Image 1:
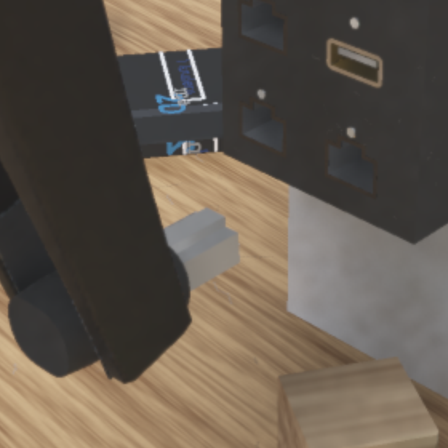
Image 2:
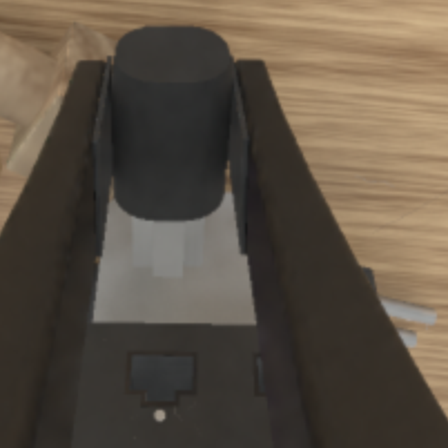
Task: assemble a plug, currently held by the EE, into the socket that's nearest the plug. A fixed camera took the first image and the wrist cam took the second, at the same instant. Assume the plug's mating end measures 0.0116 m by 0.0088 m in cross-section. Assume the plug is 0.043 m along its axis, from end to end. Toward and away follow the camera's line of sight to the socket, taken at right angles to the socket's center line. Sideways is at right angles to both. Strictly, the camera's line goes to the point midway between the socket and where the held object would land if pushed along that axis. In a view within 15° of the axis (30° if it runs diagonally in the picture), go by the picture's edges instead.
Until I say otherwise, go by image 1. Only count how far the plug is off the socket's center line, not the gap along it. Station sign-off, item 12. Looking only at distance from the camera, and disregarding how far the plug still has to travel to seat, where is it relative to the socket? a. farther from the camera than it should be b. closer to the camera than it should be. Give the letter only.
a
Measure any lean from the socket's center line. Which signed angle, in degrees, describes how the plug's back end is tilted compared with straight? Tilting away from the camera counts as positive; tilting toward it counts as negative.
+2°
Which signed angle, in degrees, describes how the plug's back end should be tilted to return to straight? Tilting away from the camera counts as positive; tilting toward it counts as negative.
-2°
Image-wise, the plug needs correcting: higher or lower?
Lower
